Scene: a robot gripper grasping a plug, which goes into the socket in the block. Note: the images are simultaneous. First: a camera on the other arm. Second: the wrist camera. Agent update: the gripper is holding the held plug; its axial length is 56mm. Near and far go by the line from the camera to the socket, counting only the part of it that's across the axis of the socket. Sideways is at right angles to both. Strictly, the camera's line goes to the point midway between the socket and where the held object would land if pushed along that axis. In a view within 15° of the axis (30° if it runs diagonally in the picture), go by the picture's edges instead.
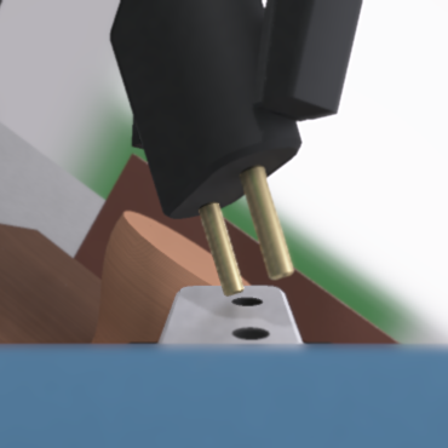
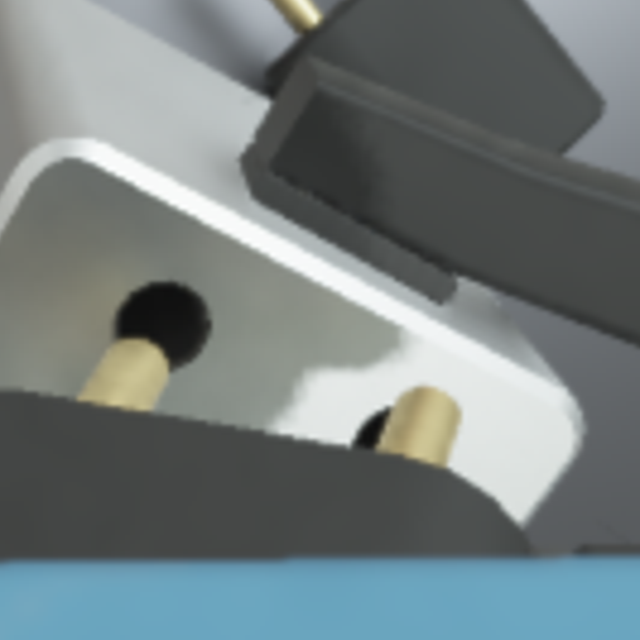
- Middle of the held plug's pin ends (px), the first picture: [256, 286]
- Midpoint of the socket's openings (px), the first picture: [248, 316]
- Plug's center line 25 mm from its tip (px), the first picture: [217, 156]
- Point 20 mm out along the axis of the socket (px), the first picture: [250, 206]
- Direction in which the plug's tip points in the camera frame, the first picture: [0.29, 0.95, 0.08]
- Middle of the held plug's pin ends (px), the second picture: [280, 387]
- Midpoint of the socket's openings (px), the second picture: [282, 388]
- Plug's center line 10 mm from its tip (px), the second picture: [242, 466]
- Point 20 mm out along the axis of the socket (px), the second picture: [345, 524]
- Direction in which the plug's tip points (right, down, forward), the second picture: [0.33, -0.54, 0.77]
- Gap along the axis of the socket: 5.1 mm
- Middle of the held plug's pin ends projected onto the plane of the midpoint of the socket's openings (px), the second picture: [266, 357]
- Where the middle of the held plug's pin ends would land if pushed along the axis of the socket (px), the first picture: [255, 312]
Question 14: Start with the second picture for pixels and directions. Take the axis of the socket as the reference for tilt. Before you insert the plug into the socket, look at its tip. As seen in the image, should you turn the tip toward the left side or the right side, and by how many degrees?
The left side, 24 degrees
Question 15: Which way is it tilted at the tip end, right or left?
right
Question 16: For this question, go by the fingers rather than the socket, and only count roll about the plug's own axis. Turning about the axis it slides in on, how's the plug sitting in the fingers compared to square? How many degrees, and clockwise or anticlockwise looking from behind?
2 degrees clockwise
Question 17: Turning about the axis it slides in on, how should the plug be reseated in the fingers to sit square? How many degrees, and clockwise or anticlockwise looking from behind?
2 degrees anticlockwise
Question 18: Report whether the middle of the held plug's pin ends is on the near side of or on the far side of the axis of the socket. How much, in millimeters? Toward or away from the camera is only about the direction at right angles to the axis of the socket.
Near side, 2.6 mm
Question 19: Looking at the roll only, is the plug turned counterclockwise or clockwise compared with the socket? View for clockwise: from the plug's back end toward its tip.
Counterclockwise
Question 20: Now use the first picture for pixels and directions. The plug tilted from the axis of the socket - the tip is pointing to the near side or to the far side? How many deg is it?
Near side, 17°
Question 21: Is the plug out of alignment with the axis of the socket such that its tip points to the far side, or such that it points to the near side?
Near side
